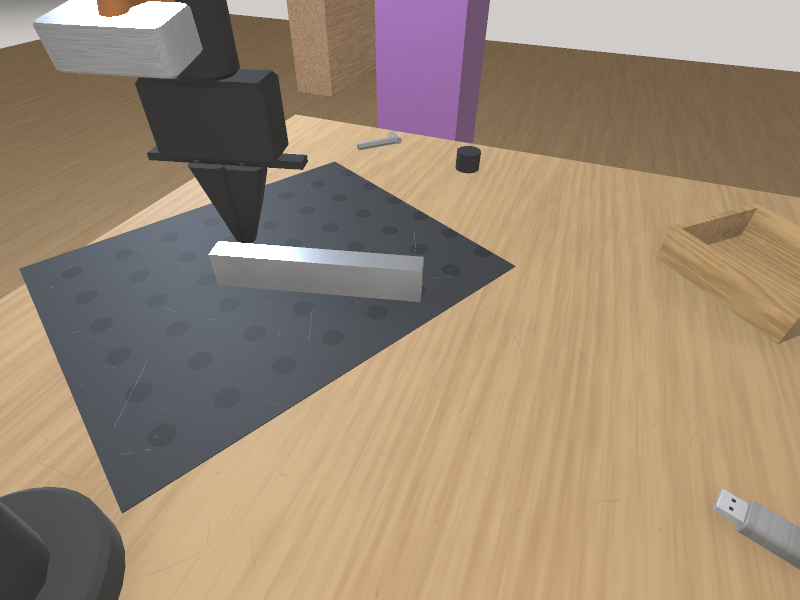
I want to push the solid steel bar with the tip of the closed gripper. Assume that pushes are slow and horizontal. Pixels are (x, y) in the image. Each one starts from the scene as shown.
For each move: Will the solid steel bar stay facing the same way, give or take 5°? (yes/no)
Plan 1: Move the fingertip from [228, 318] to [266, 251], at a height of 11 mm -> no
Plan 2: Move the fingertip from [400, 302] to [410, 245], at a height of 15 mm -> no
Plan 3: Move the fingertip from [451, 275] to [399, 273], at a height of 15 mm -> yes
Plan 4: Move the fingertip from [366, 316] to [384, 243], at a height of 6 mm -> no
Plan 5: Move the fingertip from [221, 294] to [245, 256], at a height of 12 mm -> no
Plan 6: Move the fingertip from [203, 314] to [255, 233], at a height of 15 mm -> no
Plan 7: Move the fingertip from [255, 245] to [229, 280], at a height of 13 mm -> no
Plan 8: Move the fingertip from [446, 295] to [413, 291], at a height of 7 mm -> yes
